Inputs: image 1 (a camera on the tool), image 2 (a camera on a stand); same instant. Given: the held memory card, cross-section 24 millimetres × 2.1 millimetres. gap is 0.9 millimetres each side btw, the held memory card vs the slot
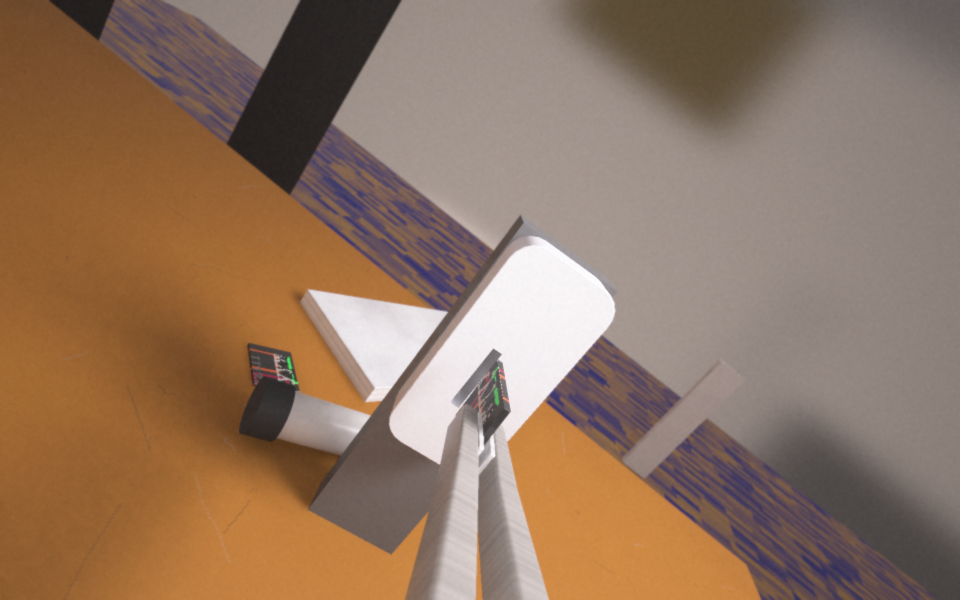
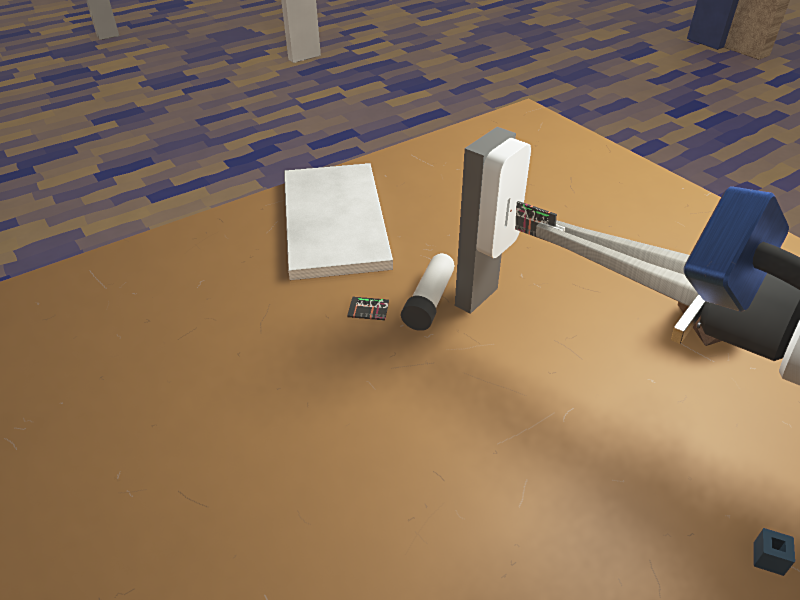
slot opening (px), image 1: (475,378)
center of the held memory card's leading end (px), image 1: (478,388)
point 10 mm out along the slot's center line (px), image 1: (474,393)
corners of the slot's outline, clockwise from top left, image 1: (493,348), (502,354), (458,408), (449,402)
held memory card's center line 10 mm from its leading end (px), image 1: (479,403)
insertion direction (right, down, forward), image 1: [0.01, -0.33, 0.94]
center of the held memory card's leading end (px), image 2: (516,215)
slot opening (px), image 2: (507,213)
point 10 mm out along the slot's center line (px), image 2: (518,218)
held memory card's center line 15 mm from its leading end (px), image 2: (534,221)
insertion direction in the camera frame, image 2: [-0.77, -0.42, 0.49]
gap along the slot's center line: 7.2 mm
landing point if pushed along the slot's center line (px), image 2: (508,211)
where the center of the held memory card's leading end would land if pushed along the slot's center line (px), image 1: (479,377)
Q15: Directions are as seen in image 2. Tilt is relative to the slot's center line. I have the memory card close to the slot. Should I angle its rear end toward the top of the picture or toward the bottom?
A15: Bottom
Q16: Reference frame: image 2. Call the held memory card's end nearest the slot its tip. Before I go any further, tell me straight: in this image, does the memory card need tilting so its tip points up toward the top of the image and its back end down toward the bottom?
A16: Yes
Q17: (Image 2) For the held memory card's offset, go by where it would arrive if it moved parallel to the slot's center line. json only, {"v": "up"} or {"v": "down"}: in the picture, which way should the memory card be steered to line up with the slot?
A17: {"v": "down"}
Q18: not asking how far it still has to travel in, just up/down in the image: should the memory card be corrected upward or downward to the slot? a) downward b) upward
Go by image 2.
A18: a
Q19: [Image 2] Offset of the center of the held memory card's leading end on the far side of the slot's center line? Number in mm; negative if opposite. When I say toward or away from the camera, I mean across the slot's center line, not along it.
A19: 0.0
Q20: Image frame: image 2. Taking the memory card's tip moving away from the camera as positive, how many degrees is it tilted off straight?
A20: 3°
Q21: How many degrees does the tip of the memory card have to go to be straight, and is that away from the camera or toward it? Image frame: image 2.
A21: 3°, toward the camera
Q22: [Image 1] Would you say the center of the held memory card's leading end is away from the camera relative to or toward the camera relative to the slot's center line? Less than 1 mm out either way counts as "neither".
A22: neither
